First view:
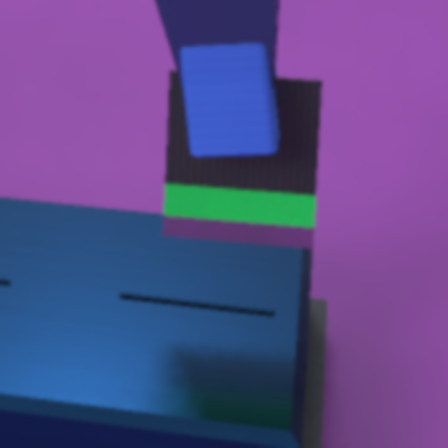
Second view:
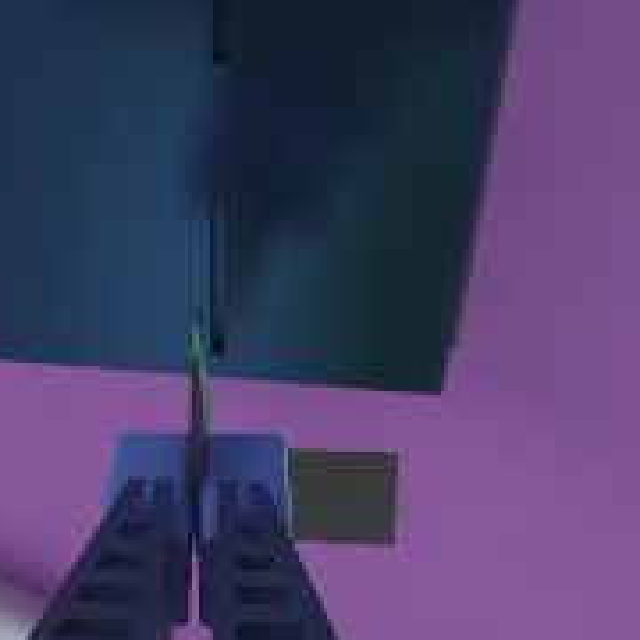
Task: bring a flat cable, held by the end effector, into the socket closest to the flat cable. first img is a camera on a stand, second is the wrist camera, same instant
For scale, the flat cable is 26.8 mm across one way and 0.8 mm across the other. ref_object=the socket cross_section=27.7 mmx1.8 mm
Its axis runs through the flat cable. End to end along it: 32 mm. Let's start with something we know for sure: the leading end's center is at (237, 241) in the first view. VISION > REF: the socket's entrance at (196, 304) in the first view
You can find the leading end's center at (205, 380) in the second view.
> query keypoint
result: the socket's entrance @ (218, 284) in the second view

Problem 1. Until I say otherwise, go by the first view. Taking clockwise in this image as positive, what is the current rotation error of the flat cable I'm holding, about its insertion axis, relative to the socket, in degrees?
-4°

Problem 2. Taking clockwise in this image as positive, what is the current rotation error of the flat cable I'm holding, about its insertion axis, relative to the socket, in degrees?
-4°

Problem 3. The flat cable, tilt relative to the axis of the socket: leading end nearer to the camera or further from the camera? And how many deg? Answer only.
nearer, 6 degrees

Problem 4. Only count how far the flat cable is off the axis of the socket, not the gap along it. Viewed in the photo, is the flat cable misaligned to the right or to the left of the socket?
Right

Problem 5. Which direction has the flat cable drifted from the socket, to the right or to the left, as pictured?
It has drifted to the right.

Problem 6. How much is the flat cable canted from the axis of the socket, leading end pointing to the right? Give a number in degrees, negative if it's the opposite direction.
-1

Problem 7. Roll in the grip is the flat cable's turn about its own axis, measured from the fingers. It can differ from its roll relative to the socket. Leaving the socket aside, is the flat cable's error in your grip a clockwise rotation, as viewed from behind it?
No

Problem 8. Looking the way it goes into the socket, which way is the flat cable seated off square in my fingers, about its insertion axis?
Counterclockwise
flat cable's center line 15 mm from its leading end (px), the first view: (241, 163)
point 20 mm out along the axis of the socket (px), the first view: (199, 207)
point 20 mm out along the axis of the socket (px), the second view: (200, 370)
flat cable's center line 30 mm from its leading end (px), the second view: (197, 539)
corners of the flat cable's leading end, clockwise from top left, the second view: (195, 309), (201, 308), (214, 445), (209, 445)
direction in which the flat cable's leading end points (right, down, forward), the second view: [0.03, -0.66, 0.75]
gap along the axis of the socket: 14.0 mm
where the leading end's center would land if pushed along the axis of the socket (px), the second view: (217, 321)
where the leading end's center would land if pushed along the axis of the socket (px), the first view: (234, 309)

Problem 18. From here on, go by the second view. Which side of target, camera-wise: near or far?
Far.
